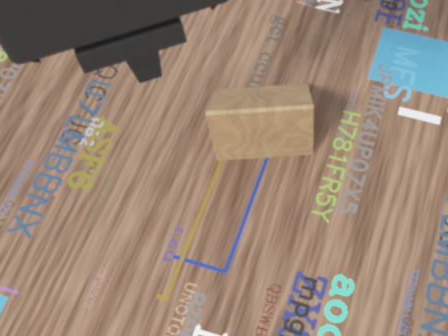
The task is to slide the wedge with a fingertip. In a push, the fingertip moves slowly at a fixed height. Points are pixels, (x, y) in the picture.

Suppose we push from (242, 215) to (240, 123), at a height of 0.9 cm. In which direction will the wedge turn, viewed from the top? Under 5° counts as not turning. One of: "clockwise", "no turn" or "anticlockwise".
clockwise
